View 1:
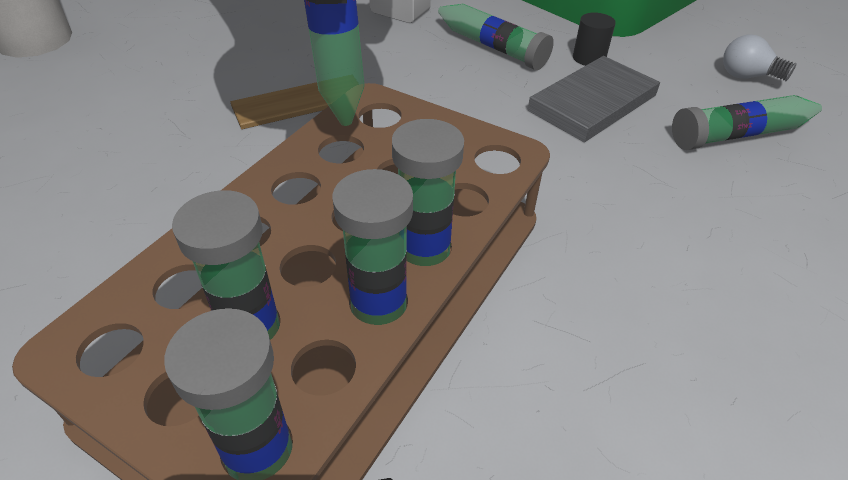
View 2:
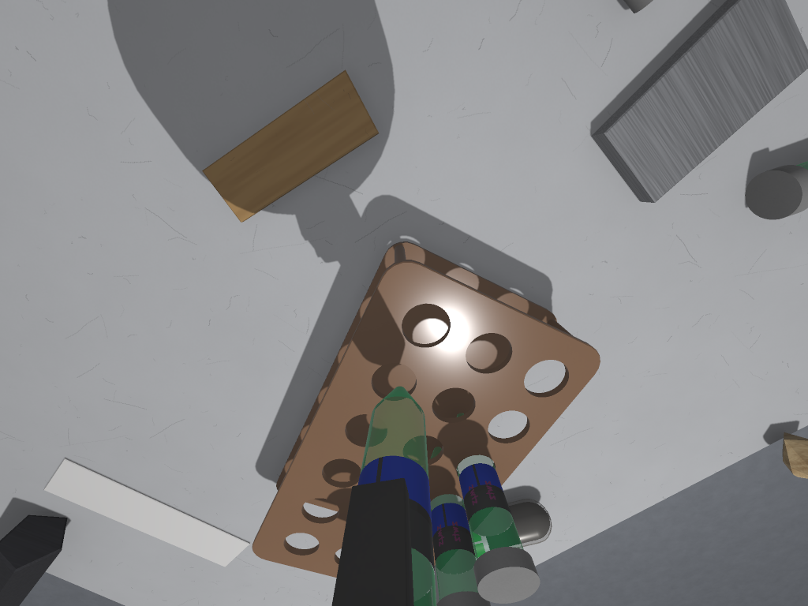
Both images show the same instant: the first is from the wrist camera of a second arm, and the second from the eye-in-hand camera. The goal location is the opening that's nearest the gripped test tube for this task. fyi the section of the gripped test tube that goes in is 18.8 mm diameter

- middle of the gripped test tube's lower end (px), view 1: (346, 122)
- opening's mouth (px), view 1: (341, 148)
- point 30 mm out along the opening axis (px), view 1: (335, 88)
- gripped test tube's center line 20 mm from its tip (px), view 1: (340, 79)
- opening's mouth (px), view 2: (394, 382)
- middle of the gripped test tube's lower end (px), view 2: (399, 391)
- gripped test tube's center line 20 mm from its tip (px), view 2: (397, 425)
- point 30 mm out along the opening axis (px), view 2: (393, 434)
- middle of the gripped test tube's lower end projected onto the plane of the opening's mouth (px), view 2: (399, 375)
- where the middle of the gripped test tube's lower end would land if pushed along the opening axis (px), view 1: (348, 143)
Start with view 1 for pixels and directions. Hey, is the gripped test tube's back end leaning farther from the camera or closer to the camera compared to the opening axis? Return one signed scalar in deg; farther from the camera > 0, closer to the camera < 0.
4
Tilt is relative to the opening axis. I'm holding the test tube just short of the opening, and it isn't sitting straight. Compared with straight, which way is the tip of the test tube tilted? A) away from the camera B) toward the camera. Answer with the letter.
B
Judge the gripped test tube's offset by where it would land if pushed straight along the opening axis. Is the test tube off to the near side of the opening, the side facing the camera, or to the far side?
far
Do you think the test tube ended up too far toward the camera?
No
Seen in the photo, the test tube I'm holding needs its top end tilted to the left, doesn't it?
No
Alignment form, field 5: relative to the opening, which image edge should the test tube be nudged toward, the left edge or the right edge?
Left edge
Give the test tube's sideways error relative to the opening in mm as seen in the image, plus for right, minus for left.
+3.2 mm
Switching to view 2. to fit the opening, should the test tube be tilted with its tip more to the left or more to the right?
left
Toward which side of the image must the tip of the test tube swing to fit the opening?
Left
